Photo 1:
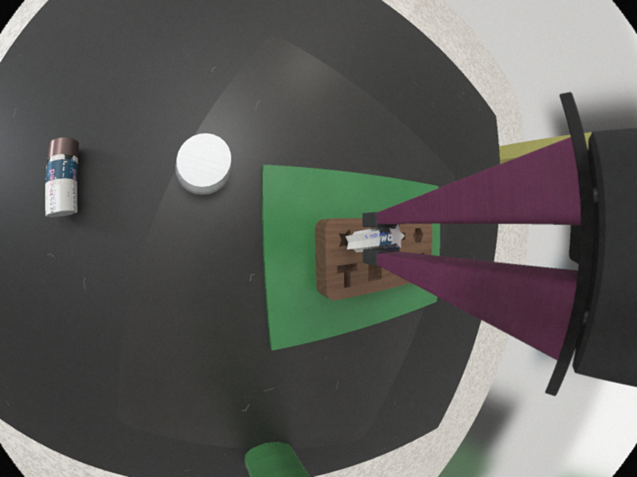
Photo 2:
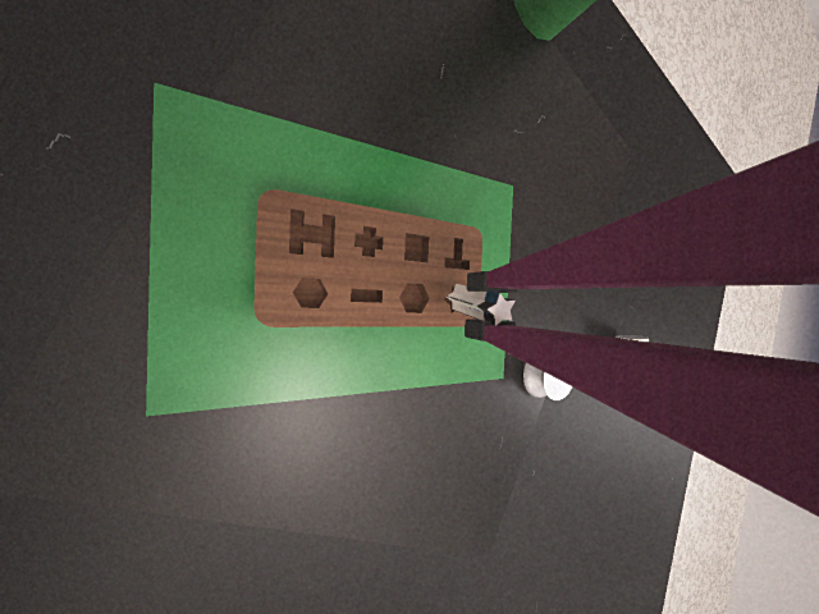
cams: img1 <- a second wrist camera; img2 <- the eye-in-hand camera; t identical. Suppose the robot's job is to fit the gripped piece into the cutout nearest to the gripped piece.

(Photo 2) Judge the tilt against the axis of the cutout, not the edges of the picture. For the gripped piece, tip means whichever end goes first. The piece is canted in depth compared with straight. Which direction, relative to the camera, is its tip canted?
Away from the camera
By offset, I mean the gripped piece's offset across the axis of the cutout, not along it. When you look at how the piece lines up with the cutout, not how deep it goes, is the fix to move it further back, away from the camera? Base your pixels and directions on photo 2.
Yes
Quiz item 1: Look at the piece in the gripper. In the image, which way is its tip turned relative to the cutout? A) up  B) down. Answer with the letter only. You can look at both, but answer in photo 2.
A
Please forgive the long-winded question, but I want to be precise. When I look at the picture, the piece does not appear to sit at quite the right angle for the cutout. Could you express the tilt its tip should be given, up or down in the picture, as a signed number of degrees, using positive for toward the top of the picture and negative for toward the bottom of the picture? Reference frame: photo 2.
-8°
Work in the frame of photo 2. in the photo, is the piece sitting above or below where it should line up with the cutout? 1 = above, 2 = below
1
